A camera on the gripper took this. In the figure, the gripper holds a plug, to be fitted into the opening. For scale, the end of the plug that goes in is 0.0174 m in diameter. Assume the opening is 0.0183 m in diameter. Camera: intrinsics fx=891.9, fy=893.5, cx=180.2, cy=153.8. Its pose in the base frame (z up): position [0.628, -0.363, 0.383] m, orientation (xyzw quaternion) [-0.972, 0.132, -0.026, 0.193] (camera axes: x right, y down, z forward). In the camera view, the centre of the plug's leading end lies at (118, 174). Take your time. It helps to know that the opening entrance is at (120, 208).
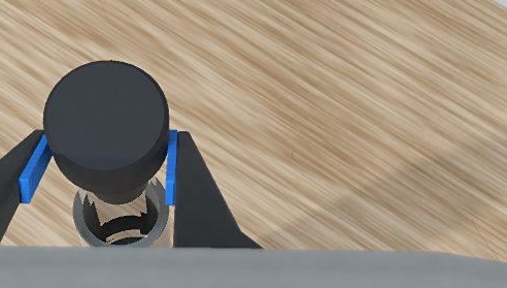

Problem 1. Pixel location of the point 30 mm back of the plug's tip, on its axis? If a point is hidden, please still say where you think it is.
(107, 124)
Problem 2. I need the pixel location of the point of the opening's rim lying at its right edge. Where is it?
(158, 201)
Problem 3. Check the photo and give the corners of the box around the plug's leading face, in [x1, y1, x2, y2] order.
[87, 145, 149, 204]
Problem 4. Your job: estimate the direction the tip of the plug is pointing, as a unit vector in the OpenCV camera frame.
[0.00, 0.35, 0.94]
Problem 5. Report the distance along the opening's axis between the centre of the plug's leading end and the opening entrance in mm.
11.4 mm
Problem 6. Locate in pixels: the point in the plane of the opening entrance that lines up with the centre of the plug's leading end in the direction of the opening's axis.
(121, 192)
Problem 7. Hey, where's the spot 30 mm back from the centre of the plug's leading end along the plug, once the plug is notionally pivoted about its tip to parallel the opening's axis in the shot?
(108, 119)
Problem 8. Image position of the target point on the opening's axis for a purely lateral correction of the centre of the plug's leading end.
(117, 191)
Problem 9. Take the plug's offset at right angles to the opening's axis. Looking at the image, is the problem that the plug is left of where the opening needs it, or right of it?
It's right of it.
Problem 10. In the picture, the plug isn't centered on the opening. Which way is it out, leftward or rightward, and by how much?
Rightward, 0.7 mm
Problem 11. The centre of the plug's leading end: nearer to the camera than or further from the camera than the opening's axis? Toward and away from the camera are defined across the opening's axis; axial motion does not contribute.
Further
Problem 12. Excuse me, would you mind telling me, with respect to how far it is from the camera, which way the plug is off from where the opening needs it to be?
Too far from the camera
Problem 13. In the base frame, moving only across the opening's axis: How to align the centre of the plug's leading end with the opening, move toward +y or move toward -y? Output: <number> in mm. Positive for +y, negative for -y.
-4.0
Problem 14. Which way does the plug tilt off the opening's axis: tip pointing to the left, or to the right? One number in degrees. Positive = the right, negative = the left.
1
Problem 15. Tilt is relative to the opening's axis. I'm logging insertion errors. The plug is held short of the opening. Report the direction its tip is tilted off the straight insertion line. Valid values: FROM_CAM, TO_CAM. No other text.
FROM_CAM
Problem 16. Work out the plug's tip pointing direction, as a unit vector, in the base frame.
[0.01, 0.03, -1.00]
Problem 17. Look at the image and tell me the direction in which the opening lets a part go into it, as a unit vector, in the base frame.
[0.00, 0.00, -1.00]
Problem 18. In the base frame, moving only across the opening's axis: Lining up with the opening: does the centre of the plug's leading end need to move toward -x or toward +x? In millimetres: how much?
-x, 1.0 mm
